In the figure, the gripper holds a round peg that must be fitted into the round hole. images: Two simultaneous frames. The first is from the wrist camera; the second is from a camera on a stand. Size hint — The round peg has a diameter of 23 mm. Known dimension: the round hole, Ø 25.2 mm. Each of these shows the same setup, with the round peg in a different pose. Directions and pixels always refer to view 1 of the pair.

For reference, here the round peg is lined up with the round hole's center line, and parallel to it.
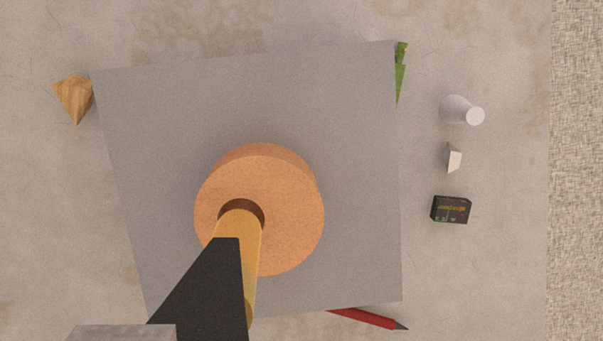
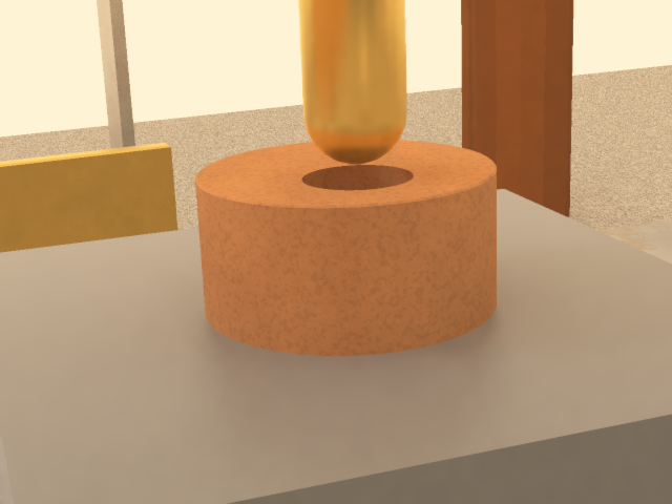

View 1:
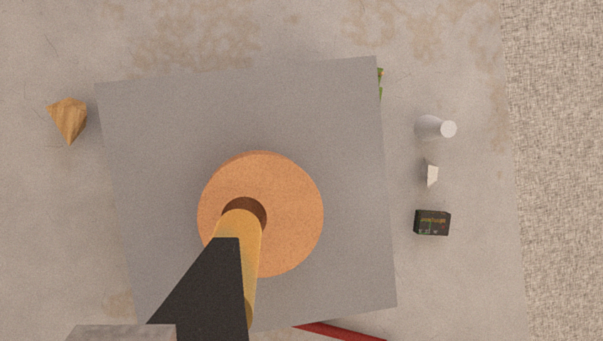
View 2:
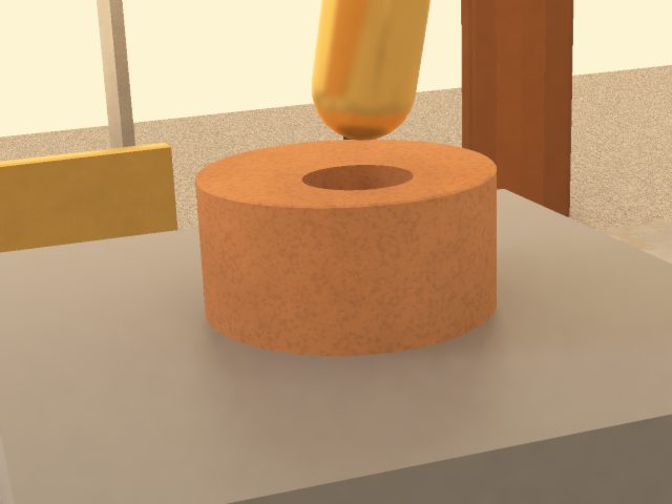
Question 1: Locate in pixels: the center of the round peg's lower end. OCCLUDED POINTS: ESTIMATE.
(240, 222)
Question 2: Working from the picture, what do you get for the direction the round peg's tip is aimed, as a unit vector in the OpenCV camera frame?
[-0.05, -0.28, 0.96]
